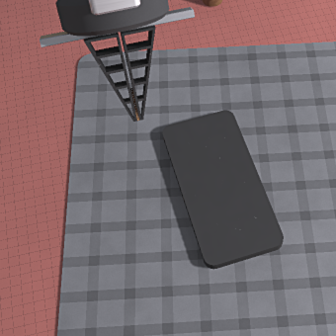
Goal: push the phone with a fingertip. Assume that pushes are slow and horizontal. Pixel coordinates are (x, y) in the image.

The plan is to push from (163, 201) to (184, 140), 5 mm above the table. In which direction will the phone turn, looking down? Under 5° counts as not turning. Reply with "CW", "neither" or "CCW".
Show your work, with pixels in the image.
In the image, it goes mostly up.
The center of mass is at (219, 184).
The push's line passes left of the center of mass.
Pushing up, left of the center of mass, turns it clockwise.
Answer: CW
